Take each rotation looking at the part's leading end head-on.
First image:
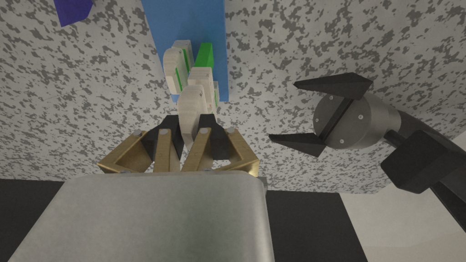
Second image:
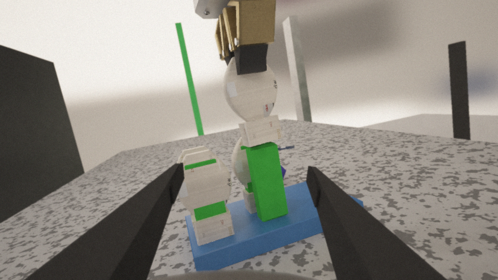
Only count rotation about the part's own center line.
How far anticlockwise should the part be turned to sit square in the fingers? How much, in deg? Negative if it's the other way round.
0
